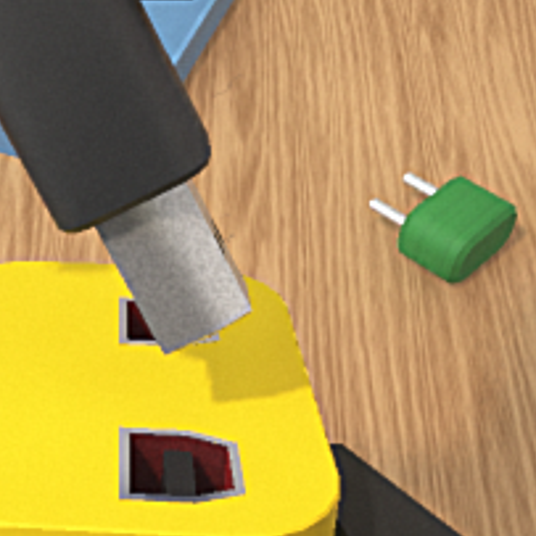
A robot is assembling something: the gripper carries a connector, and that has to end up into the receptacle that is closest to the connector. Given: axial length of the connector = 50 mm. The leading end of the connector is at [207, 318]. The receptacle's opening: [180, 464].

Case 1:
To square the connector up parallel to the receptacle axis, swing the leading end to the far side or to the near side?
far side
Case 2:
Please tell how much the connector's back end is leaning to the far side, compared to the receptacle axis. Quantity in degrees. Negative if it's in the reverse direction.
2.8
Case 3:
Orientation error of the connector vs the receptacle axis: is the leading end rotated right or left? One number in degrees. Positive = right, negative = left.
29.9
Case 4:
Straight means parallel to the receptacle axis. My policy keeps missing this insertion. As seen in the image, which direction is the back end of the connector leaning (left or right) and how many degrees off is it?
Left, 29.9 degrees
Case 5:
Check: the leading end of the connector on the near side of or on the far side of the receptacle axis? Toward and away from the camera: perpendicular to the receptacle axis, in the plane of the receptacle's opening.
far side
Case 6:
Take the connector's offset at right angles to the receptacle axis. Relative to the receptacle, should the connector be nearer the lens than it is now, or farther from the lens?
Nearer
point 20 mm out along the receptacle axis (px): [198, 217]
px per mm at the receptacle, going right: 13.5
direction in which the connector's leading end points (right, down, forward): [0.48, 0.85, 0.23]
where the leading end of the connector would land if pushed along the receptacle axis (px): [200, 411]
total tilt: 30.0°
